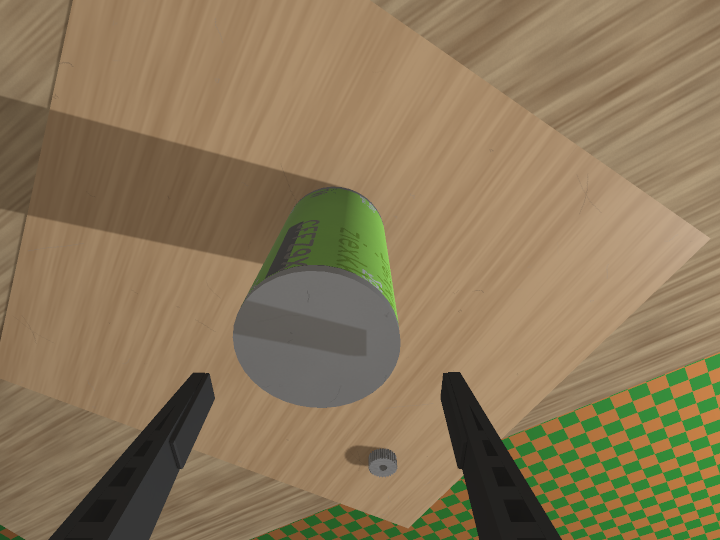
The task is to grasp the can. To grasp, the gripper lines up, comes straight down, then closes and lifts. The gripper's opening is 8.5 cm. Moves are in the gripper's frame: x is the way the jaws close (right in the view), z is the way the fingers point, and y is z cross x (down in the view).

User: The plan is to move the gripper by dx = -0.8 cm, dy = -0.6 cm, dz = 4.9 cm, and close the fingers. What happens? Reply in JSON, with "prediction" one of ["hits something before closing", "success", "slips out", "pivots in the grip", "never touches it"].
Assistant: {"prediction": "success"}

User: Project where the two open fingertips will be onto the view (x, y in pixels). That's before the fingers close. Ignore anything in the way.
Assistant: [229, 303] and [407, 303]

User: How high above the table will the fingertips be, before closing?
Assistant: 8.7 cm

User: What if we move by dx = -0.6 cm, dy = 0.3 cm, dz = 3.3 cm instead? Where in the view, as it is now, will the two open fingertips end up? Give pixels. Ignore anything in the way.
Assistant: [225, 338] and [414, 338]

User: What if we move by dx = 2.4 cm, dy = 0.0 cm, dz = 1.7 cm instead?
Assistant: [285, 356] and [492, 355]

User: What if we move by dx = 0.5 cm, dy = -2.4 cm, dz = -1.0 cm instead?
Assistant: [204, 350] and [468, 349]

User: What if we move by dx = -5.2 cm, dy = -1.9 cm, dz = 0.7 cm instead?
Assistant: [71, 331] and [301, 330]
